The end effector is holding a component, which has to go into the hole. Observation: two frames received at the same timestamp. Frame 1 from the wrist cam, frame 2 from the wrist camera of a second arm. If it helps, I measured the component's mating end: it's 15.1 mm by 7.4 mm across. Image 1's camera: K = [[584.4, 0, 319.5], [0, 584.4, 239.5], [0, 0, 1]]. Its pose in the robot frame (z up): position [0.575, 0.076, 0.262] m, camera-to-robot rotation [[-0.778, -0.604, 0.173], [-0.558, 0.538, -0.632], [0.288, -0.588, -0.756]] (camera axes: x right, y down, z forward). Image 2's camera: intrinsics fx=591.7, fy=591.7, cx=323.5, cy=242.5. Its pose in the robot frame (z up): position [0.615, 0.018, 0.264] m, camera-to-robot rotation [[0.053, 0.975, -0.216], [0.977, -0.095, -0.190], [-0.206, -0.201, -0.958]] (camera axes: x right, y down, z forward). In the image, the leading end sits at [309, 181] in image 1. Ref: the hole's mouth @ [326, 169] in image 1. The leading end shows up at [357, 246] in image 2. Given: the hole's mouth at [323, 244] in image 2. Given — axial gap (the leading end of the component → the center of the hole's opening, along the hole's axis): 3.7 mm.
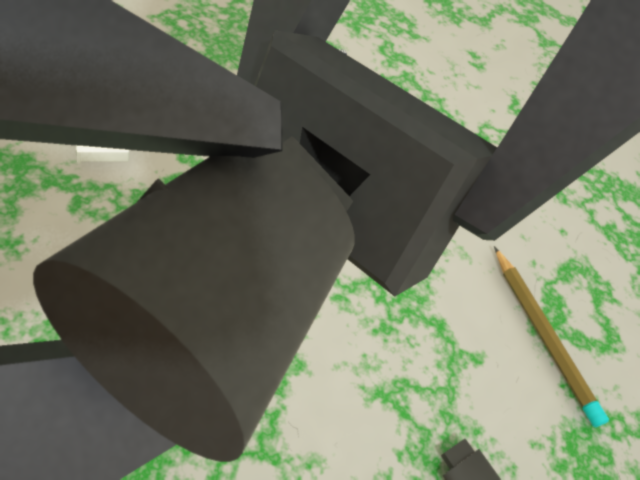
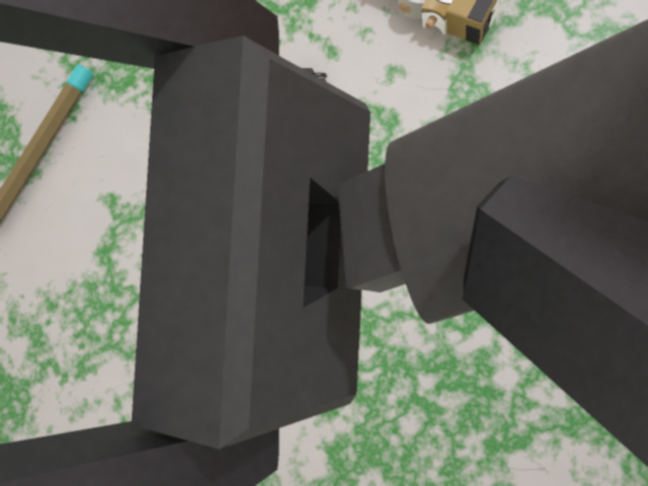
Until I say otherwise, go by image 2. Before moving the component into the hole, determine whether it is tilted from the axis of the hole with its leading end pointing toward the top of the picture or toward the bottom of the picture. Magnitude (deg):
21 deg down

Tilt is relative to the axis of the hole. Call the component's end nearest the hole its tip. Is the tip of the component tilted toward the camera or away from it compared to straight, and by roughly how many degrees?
Toward the camera, 2°

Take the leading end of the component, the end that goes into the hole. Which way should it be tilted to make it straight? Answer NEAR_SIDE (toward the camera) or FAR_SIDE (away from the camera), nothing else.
FAR_SIDE

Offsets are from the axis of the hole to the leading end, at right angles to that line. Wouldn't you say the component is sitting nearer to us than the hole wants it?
No

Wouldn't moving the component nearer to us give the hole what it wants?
Yes

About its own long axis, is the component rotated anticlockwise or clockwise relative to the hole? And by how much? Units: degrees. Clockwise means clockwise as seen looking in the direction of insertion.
21 deg clockwise

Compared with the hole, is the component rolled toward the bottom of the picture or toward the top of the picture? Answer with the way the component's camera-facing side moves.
Up
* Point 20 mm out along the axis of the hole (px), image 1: [251, 182]
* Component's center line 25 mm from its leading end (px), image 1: [256, 239]
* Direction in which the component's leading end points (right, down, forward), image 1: [0.27, -0.40, 0.88]
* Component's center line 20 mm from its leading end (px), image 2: [509, 186]
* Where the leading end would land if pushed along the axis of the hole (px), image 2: [332, 245]
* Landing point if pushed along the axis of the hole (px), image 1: [321, 178]

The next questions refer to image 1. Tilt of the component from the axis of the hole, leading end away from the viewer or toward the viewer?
Away

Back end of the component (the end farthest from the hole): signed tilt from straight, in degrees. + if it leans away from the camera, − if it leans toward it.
-16°
